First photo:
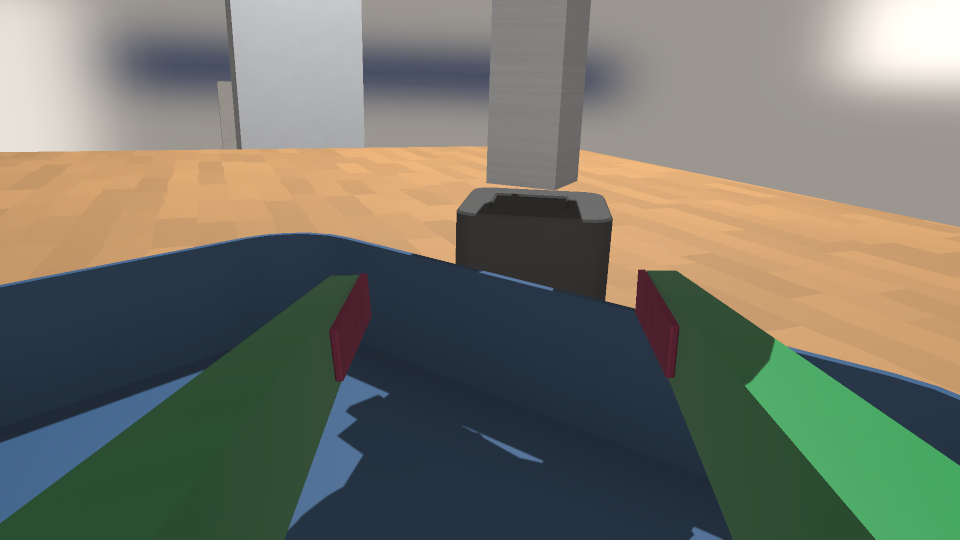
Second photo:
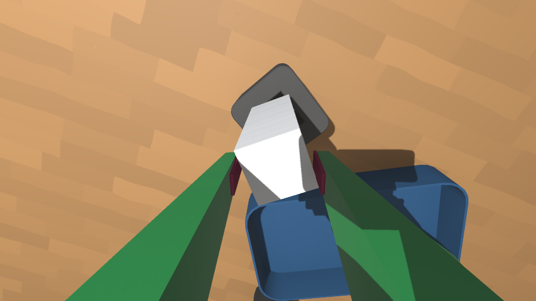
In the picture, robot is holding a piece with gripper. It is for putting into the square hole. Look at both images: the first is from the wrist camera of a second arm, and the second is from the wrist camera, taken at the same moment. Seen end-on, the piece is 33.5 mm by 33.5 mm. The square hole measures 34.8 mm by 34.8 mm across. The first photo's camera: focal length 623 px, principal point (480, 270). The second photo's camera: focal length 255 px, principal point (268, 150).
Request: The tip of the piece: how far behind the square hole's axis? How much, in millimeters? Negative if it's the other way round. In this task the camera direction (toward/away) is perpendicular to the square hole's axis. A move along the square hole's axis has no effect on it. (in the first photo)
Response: 2.4
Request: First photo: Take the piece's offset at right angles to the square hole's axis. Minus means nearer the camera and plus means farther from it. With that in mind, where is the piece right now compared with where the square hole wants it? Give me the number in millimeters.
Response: +2.4 mm
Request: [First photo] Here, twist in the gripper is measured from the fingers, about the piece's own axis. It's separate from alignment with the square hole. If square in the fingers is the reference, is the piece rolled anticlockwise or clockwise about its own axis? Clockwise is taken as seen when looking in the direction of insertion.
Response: anticlockwise
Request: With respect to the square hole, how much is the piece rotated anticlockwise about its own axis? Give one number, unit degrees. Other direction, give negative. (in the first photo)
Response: -19
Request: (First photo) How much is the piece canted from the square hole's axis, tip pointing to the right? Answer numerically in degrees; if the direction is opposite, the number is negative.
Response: 0
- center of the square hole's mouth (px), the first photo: (530, 201)
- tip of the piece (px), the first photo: (533, 182)
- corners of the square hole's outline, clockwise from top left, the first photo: (497, 193), (566, 196), (567, 210), (490, 206)
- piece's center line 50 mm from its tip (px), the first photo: (539, 71)
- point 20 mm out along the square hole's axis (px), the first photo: (532, 158)
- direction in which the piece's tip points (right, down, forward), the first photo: [-0.03, 0.96, 0.29]
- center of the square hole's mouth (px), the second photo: (277, 119)
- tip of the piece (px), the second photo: (276, 119)
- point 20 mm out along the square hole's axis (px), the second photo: (277, 125)
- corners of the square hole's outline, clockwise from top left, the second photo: (250, 116), (280, 91), (304, 122), (274, 144)
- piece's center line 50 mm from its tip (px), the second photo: (276, 136)
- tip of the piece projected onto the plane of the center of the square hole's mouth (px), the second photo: (276, 116)
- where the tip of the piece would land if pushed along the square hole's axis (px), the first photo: (531, 200)
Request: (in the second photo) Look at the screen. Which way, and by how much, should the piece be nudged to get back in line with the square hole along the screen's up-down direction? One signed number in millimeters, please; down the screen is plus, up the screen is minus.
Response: +2.3 mm
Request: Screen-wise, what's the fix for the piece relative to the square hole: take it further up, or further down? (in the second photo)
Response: Take it further down on the screen.
